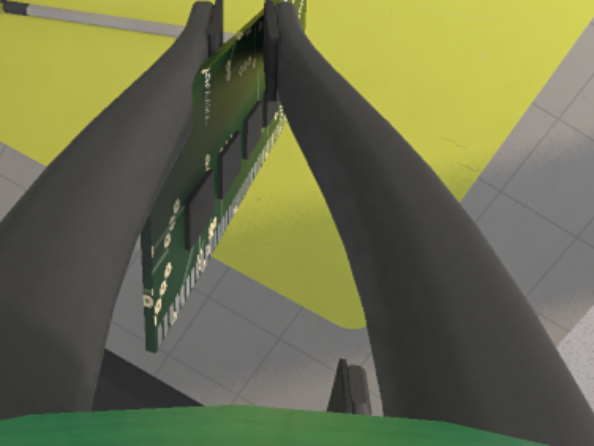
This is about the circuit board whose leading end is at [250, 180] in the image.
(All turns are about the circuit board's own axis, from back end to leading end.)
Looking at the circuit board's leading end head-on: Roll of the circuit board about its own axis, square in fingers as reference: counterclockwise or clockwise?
counterclockwise
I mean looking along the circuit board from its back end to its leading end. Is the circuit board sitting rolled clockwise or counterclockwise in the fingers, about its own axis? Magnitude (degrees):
clockwise, 18.1°
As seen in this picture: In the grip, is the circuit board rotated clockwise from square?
yes
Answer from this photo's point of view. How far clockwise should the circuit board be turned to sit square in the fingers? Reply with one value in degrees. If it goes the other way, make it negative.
-18.1
